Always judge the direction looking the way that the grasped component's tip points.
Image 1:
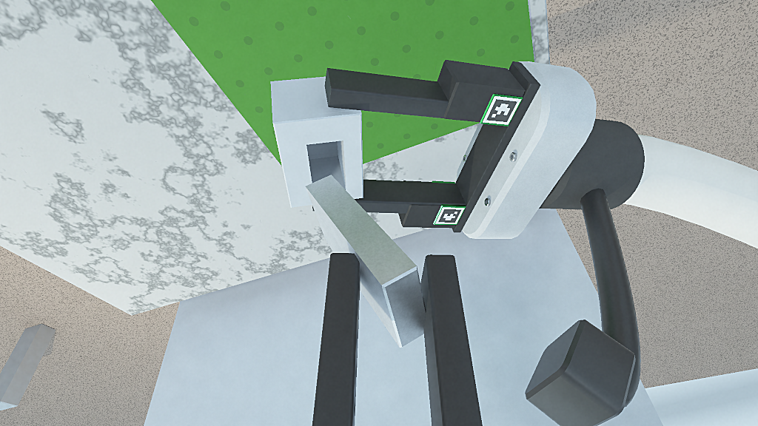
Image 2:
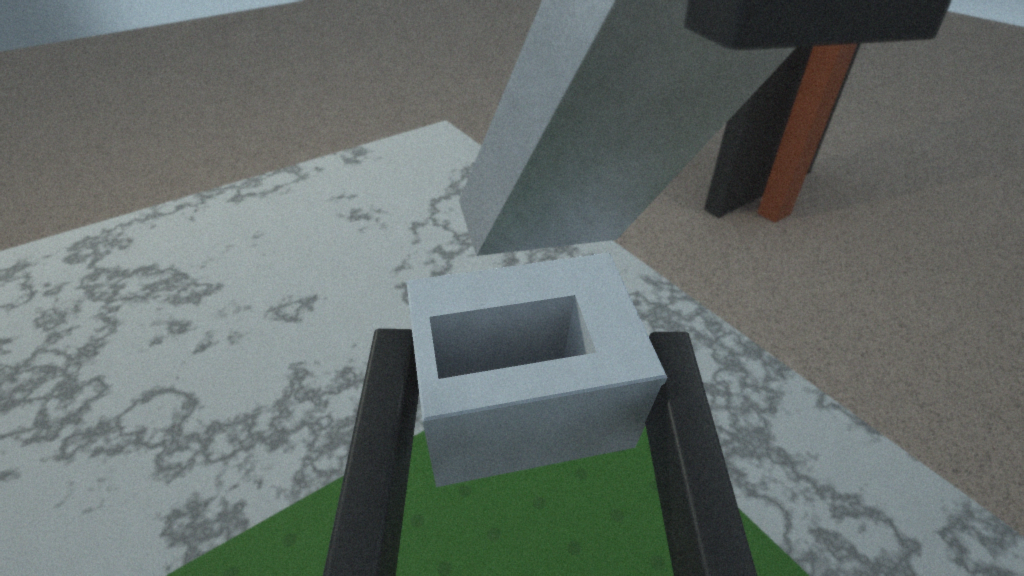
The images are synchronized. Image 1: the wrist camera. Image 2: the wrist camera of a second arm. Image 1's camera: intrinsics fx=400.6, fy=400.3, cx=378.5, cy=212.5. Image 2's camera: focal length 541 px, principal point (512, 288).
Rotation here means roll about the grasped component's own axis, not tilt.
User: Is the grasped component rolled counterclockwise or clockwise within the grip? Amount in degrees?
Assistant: counterclockwise, 15°
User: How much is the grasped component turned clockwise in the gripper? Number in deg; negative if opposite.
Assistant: -15
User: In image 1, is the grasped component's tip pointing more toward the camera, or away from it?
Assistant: away
